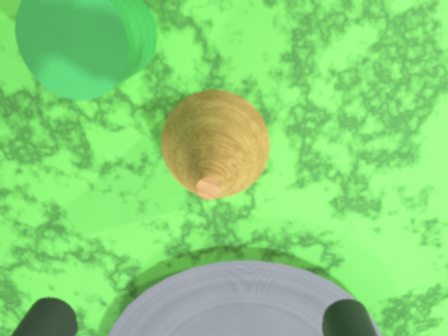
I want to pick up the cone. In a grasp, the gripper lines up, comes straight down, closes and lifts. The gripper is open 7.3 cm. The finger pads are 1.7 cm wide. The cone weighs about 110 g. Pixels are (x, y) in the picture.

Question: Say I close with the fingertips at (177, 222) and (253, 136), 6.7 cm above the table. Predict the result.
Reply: It's held firmly, and lifts cleanly.
